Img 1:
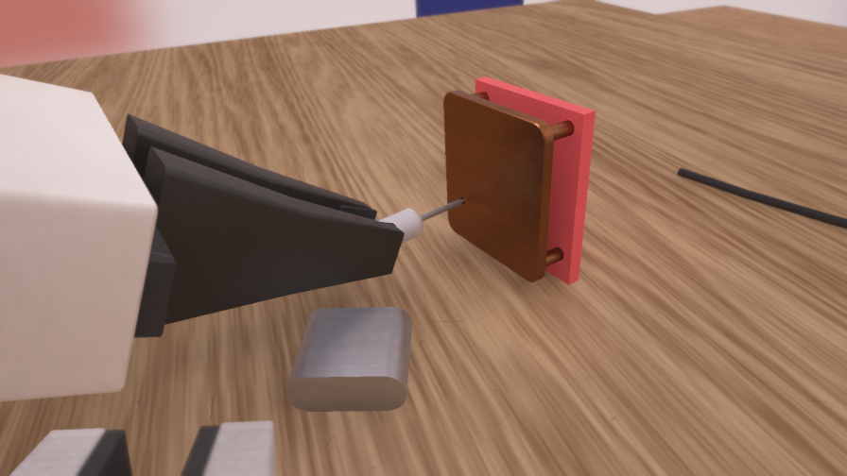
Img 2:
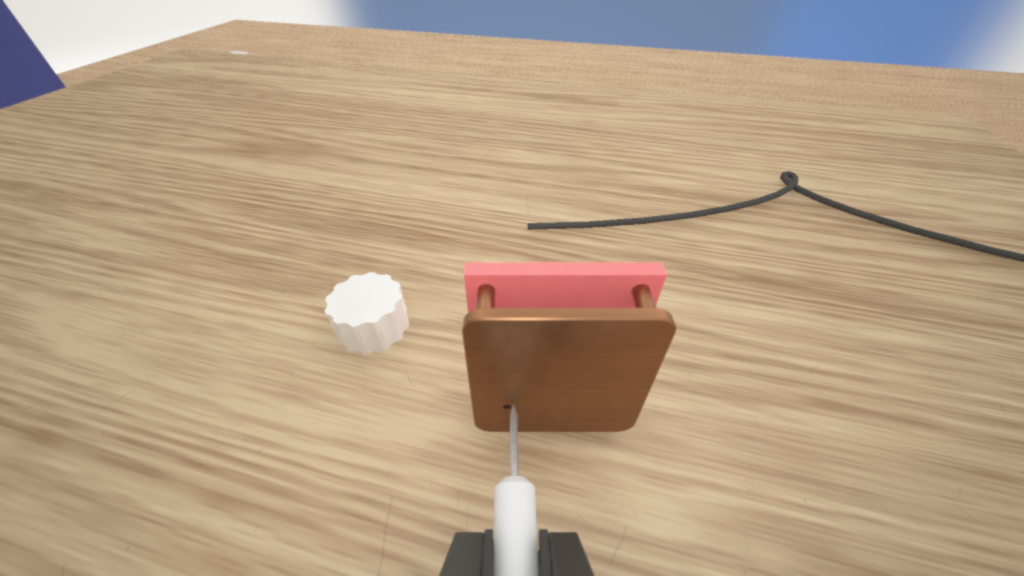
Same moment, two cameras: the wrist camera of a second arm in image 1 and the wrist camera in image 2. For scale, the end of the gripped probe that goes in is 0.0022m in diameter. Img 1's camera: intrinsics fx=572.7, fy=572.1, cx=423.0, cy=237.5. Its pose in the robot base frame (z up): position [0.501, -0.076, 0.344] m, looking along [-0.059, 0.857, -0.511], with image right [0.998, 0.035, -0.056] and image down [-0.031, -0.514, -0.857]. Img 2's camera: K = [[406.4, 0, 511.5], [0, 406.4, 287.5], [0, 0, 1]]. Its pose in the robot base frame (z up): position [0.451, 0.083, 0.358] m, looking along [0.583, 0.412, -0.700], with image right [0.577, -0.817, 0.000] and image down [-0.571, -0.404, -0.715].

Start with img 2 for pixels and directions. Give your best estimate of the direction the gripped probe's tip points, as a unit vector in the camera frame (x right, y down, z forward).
[-0.01, -0.74, 0.68]
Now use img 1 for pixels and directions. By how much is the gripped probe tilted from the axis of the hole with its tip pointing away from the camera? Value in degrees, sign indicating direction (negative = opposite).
-1
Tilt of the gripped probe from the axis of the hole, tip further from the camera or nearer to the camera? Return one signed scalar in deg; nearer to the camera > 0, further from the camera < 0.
1
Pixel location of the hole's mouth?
(462, 200)
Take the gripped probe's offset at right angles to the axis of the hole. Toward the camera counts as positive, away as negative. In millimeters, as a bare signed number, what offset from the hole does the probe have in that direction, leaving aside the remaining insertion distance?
2.5
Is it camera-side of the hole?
Yes.
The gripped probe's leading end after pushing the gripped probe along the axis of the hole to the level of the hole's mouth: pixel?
(465, 199)
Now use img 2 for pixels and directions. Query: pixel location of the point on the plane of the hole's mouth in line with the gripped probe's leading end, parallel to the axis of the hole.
(513, 404)
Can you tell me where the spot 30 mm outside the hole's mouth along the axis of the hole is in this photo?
(505, 511)
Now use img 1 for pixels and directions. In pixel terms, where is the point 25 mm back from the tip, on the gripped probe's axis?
(411, 223)
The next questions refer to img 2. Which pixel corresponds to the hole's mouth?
(506, 406)
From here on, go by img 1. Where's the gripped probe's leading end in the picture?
(465, 199)
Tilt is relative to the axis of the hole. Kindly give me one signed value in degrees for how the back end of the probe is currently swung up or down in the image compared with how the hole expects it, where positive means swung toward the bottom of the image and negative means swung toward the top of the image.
+3°
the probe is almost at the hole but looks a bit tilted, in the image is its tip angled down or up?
its tip is angled up.
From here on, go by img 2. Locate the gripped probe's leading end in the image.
(513, 404)
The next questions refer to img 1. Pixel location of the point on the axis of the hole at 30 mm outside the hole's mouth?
(396, 224)
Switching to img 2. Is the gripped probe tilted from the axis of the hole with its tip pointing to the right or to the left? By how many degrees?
Left, 1 degree
